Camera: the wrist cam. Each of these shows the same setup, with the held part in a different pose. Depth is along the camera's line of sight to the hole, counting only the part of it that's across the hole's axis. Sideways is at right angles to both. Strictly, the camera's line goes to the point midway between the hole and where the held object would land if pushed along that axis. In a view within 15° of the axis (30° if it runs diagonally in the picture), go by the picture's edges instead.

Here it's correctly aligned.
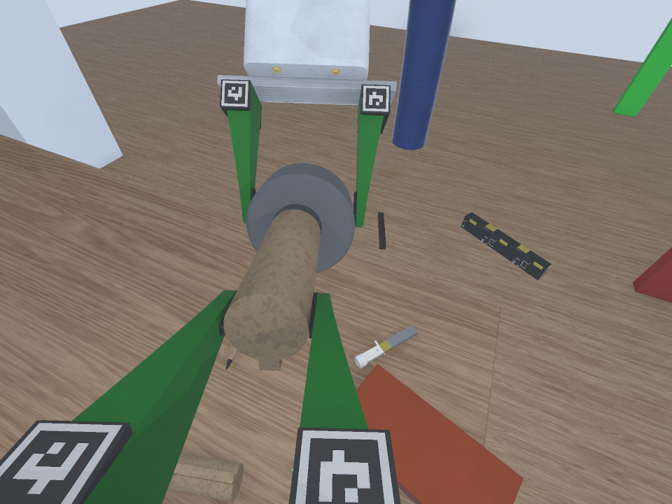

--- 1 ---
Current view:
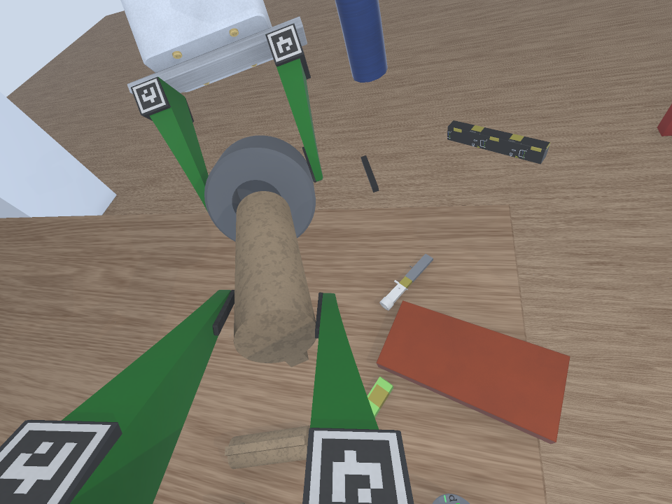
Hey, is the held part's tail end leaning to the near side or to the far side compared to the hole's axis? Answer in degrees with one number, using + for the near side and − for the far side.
-4

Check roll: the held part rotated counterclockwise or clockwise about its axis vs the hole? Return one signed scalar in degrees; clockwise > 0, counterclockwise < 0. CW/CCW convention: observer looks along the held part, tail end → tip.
-4

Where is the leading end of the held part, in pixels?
[264, 215]

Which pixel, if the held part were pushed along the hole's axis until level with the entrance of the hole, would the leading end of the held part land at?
[266, 201]

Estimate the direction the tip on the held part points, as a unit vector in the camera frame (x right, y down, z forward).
[-0.22, -0.61, 0.76]

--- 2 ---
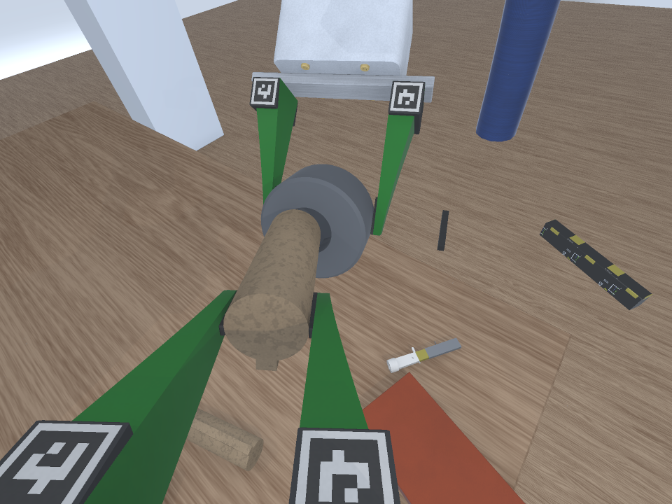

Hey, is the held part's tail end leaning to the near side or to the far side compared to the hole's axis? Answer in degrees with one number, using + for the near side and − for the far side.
12

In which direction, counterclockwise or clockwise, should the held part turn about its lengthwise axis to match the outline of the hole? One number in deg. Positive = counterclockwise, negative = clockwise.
4

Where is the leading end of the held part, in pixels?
[295, 233]

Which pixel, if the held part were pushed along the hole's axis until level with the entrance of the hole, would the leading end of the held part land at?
[299, 228]

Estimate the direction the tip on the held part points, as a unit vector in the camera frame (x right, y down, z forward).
[0.01, -0.44, 0.90]

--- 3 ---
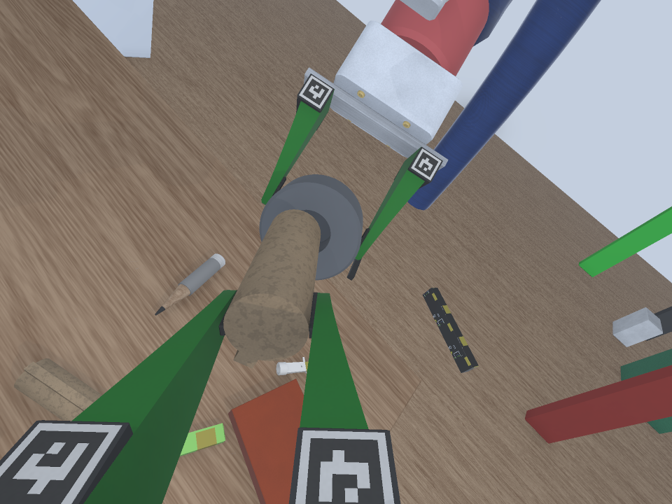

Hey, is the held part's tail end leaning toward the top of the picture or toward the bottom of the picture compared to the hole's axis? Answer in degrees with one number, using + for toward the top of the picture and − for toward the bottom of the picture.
-4

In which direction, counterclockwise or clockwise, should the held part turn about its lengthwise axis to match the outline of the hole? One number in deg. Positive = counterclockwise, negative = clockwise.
1

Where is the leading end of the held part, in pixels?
[295, 233]

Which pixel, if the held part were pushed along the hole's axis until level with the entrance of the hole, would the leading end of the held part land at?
[301, 224]

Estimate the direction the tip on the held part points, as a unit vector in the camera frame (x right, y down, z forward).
[0.01, -0.44, 0.90]

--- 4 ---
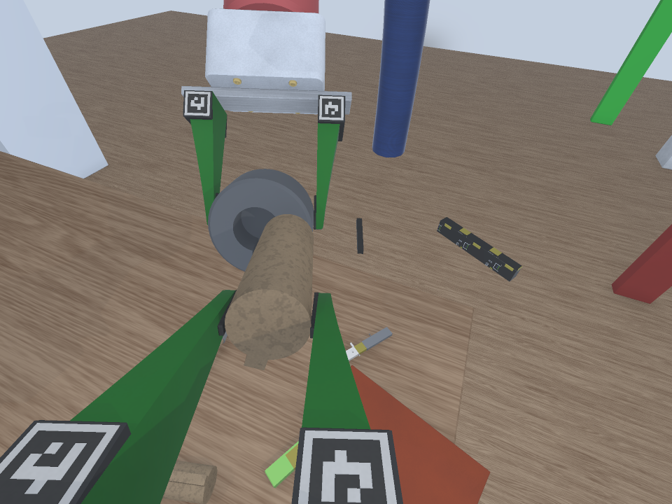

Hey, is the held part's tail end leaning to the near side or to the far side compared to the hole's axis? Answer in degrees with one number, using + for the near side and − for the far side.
2

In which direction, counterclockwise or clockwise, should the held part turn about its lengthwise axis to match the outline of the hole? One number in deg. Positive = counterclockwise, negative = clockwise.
18

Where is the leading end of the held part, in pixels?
[288, 238]

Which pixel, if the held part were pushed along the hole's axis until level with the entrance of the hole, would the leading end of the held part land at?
[291, 227]

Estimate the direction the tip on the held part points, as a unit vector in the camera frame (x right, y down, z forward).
[-0.05, -0.40, 0.92]

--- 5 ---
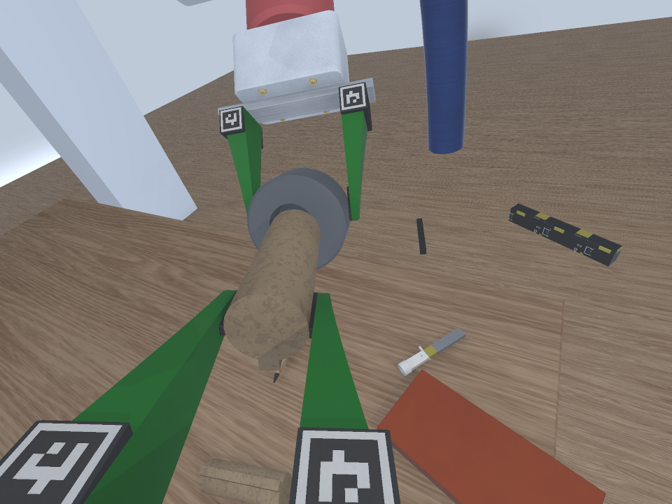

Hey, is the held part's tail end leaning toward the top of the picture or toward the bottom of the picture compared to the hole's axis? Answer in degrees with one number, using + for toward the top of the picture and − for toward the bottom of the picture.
-4

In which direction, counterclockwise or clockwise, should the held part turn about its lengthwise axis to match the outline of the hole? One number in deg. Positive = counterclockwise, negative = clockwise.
11

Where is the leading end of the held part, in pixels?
[295, 233]

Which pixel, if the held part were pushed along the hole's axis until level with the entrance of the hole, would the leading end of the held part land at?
[304, 222]

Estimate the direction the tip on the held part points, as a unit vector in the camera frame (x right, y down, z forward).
[0.01, -0.44, 0.90]

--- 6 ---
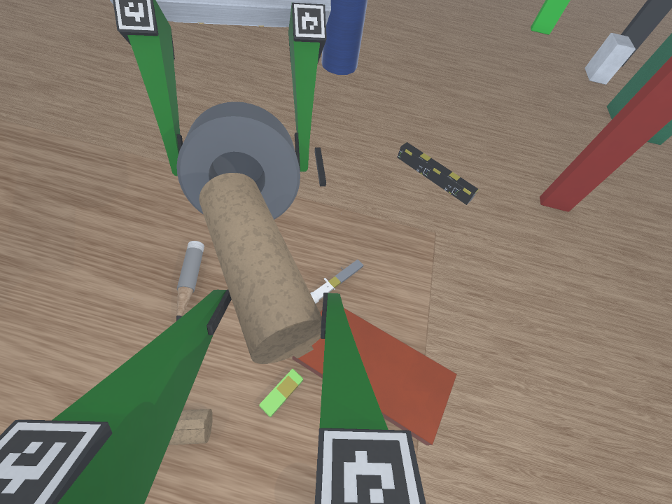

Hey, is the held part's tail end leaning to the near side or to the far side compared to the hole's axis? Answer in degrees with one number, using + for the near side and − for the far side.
-11

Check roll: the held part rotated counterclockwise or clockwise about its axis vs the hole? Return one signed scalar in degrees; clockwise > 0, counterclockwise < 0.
-22

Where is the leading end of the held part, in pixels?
[230, 196]

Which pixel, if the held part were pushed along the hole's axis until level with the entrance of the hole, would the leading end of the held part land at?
[232, 179]

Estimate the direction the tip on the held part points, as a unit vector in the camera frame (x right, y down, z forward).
[-0.44, -0.73, 0.52]

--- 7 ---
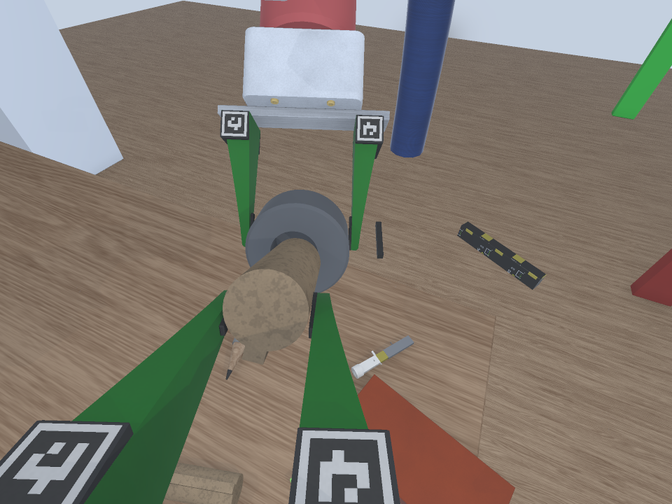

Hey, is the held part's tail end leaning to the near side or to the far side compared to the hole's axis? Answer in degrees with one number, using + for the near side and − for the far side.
16

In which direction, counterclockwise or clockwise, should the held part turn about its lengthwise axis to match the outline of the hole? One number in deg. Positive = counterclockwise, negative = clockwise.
14

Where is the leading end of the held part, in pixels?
[295, 262]

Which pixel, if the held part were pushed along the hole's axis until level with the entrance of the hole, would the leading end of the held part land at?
[298, 253]

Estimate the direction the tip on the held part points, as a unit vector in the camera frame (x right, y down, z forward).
[0.00, -0.16, 0.99]
